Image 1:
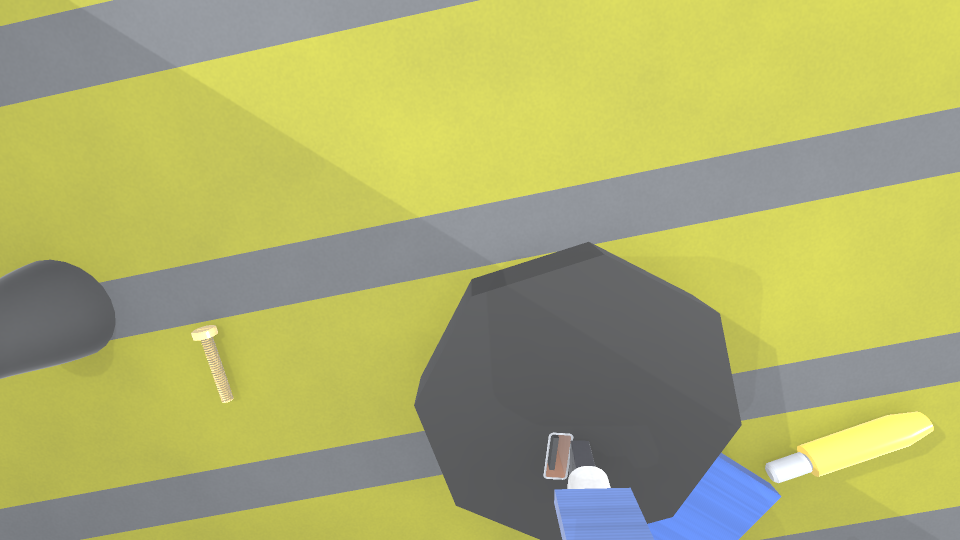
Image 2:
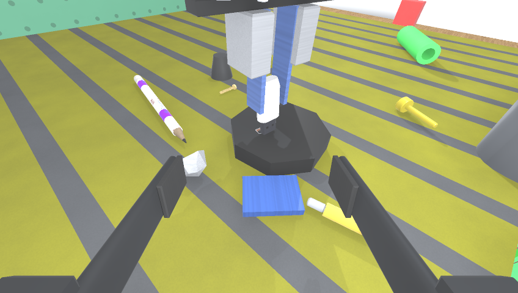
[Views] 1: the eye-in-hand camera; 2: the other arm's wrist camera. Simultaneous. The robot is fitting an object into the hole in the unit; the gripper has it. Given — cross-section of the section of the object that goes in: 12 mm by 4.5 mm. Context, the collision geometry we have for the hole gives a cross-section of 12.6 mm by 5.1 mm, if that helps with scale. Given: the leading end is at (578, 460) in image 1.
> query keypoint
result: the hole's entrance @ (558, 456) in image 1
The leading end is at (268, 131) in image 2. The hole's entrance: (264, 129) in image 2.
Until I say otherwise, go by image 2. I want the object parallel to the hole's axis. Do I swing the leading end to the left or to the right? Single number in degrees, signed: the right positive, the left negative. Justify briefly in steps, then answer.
Leading end at (268, 131)
30 mm back along its center line: (268, 95)
If it were straight, that would be at (271, 96)
The difference has a component of 3.2 px to the left
At about 1.47 px/mm, that's 3.2 / 1.47 = 2.2 mm
Its tail end leans asin(2.2 / 30) = 4° that way, so its leading end points to the right
Answer: -4
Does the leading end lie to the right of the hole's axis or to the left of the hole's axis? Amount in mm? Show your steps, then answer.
Leading end at (268, 131), hole at (264, 129)
Gap along the axis ≈ 1.4 mm
Pushed straight in, it lands at (268, 132)
Its miss has a component of 4.0 px to the right
Scale that way ≈ 1.28 px/mm
Offset = 4.0 / 1.28 = 3.1 mm
Answer: 3.1 mm right
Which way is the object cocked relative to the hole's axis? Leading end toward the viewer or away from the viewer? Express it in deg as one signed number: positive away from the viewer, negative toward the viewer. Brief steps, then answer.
If it were straight, the object would be seen about 52° from end-on
It's seen about 54° from end-on
Its tail end leans 54 - 52 = 2° away from the viewer, so its leading end points toward the viewer
Answer: -2
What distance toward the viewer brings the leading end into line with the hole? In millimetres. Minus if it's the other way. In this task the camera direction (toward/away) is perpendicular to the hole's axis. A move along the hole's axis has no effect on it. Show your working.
Image 2: leading end at (268, 131), hole at (264, 129)
Image 1: leading end at (578, 460), hole at (558, 456)
Let g be the gap along the axis, d the offset away from image 2's camera, and s the offset to the right in image 2
s ≈ 3.2 mm
In image 2 it looks -1.2 mm out along the axis: 0.79 g + 0.62 d - 0.01 s = -1.2
In image 1 it looks 1.9 mm out along the axis: 0.63 g - 0.65 d - 0.42 s = 1.9
Solving: g = 1.4 mm, d = -3.6 mm
Answer: -3.6
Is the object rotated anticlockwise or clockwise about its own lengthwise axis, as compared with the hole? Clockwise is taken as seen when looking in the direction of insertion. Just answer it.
anticlockwise
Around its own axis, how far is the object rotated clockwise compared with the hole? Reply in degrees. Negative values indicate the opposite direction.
-5
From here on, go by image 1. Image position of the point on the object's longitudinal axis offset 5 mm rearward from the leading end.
(581, 474)
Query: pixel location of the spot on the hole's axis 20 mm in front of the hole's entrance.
(575, 519)
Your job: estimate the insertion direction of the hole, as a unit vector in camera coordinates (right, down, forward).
[-0.01, -0.27, 0.96]
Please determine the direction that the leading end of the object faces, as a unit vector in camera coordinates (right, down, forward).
[0.06, -0.29, 0.95]
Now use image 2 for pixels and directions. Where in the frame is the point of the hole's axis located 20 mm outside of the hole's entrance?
(265, 107)
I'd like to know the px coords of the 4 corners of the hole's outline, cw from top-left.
(255, 129), (268, 125), (272, 128), (259, 133)
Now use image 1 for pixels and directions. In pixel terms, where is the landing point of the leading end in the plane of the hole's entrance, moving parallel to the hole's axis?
(577, 456)
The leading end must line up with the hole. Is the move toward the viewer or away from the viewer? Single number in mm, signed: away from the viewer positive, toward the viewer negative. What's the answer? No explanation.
-1.5
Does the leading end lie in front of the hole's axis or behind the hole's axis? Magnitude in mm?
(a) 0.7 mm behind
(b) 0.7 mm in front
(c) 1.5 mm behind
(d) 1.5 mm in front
c
